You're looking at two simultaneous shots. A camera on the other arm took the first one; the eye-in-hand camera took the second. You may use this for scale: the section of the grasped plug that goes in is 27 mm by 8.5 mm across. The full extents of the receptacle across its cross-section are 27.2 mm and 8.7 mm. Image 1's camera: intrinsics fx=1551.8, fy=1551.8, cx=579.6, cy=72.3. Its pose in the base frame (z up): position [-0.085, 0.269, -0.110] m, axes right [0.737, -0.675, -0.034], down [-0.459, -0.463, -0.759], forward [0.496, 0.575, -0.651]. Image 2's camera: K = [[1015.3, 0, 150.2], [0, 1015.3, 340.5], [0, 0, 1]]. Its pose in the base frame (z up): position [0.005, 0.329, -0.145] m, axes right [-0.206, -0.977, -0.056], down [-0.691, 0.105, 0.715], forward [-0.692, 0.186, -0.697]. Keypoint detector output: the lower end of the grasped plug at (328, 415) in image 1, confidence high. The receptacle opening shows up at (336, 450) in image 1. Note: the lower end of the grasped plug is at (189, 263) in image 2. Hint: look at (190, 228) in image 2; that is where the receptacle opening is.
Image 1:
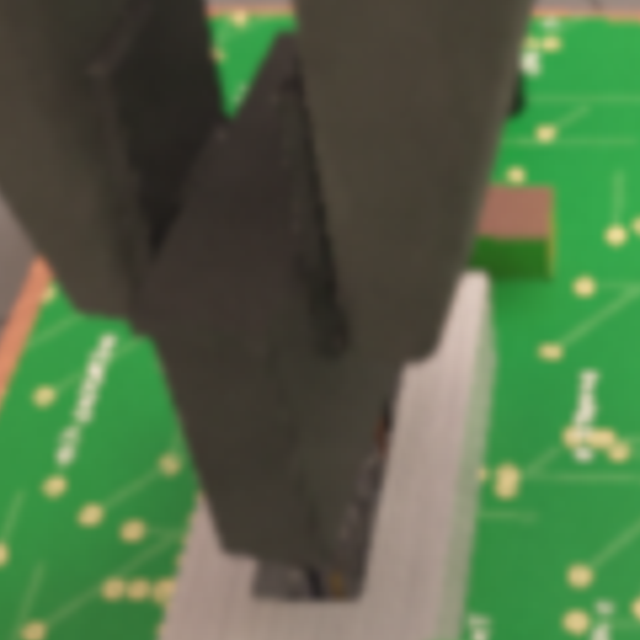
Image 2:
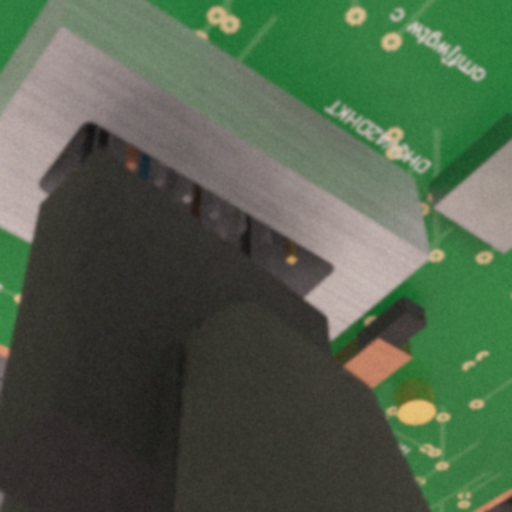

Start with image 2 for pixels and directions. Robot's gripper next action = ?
Turn the grasped plug 7° anticlockwise, as seen from its rear end. Then guide it straight in.
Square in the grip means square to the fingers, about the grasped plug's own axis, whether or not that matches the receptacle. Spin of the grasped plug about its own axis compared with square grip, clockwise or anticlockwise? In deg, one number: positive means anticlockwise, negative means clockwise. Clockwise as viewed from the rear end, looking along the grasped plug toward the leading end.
0
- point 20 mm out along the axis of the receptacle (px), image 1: (299, 287)
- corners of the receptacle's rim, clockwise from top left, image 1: (315, 320), (413, 323), (361, 604), (247, 600)
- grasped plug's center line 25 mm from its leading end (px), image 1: (277, 193)
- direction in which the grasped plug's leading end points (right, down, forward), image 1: [0.03, 0.76, 0.65]
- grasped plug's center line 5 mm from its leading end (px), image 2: (188, 303)
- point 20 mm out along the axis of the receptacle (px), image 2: (183, 396)
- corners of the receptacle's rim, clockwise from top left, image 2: (86, 117), (338, 267), (278, 321), (34, 186)
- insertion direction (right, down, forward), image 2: [0.06, -0.71, 0.70]
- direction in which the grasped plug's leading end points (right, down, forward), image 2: [0.06, -0.71, 0.70]
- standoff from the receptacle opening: 4.8 mm
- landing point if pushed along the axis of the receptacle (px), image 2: (191, 228)
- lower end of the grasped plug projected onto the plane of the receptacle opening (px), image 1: (336, 451)
